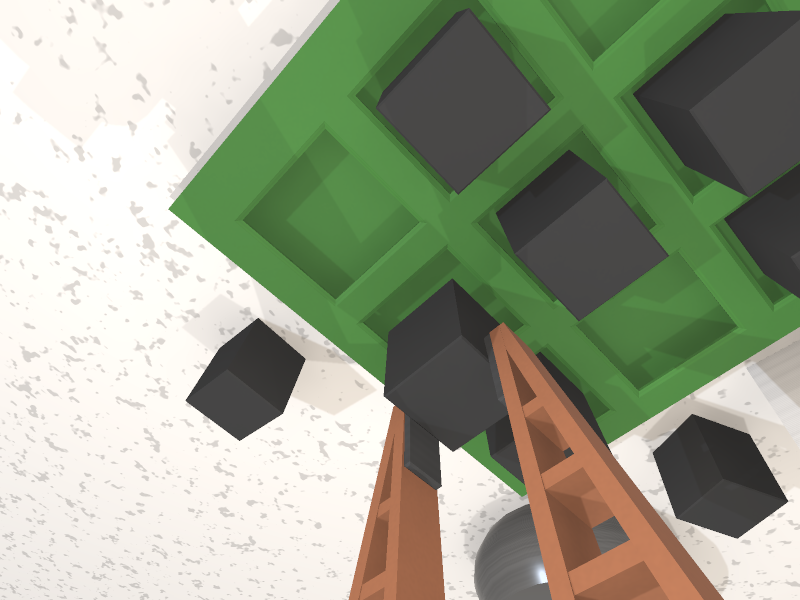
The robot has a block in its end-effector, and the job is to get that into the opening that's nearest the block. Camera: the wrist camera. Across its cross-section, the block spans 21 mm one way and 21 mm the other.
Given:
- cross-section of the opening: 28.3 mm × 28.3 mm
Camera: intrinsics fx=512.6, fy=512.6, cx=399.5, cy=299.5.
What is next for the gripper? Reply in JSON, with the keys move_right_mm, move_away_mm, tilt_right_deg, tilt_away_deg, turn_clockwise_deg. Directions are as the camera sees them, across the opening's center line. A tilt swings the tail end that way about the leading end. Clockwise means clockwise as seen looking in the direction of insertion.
{"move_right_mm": -1.2, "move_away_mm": -1.2, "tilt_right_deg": 0, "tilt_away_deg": 0, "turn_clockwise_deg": 0}
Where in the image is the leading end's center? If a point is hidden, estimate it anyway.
[449, 332]
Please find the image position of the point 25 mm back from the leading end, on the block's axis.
[456, 396]
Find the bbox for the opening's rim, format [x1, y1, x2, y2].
[362, 250, 524, 390]
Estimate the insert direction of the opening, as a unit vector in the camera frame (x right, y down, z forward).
[0.02, -0.47, 0.88]
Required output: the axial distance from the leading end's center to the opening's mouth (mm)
1.5 mm
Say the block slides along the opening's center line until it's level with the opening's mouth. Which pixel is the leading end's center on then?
[448, 329]
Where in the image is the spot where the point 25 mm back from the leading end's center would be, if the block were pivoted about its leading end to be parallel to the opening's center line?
[457, 396]
